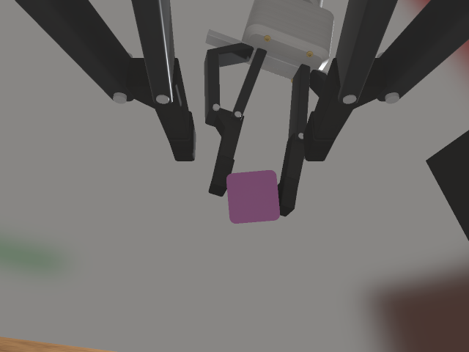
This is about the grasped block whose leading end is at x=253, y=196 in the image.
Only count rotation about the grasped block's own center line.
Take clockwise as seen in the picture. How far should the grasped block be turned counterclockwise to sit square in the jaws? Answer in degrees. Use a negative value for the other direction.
-22
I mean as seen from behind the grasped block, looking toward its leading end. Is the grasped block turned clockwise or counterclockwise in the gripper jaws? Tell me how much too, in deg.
22° clockwise
